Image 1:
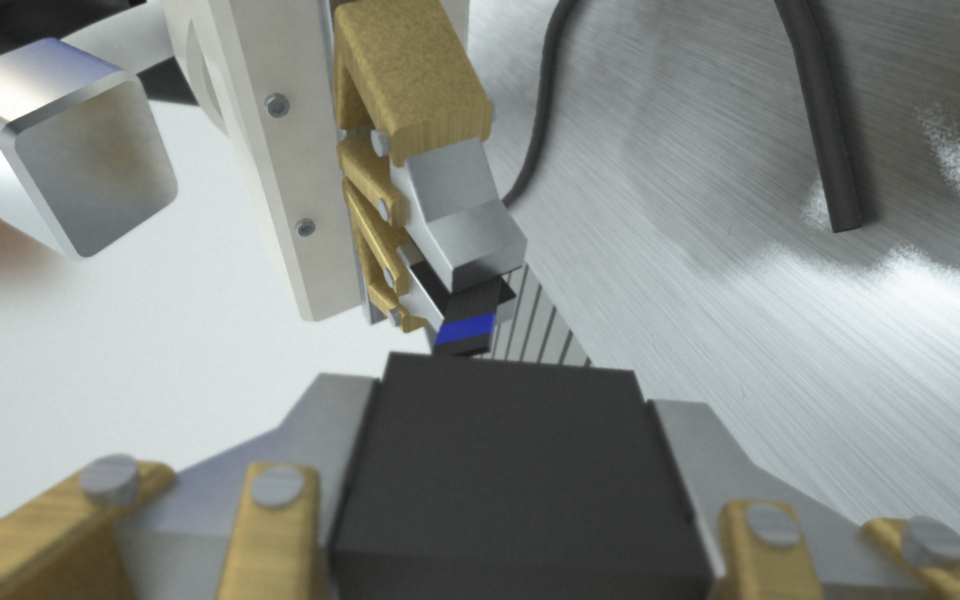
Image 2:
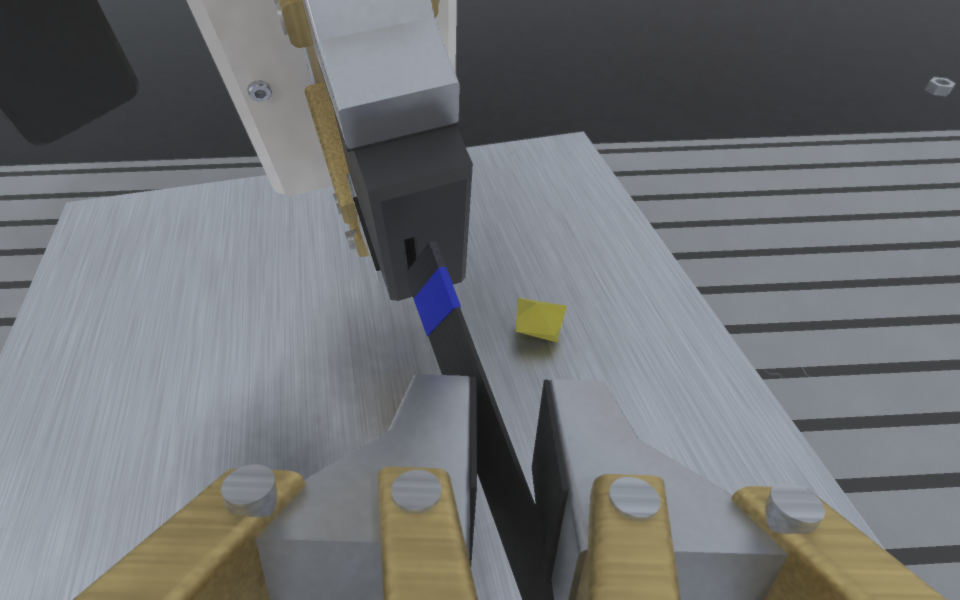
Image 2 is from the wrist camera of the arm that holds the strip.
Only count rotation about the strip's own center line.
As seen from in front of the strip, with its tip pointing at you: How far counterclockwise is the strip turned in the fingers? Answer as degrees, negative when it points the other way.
26

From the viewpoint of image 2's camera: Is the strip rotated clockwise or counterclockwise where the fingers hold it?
clockwise
